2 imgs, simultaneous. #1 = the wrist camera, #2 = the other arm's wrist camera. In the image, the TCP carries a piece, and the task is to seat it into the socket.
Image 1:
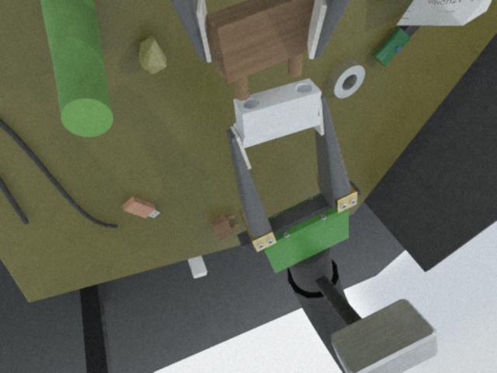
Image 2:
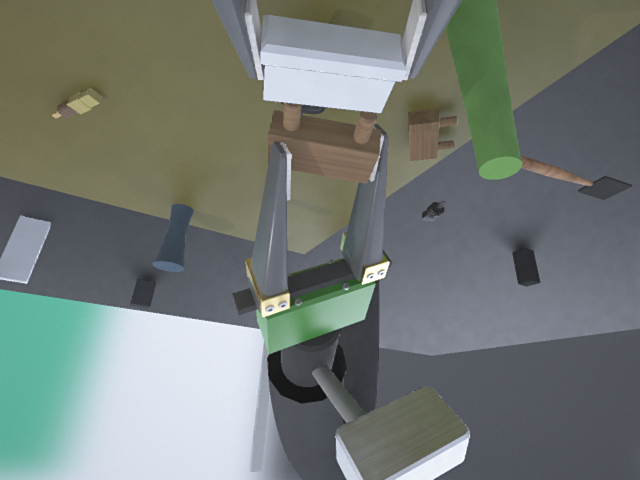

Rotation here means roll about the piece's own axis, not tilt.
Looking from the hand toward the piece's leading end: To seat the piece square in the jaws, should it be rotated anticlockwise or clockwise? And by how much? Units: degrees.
clockwise, 28°
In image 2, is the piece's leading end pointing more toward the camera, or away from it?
toward
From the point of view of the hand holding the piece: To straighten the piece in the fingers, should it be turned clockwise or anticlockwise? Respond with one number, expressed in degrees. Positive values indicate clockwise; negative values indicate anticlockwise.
+28
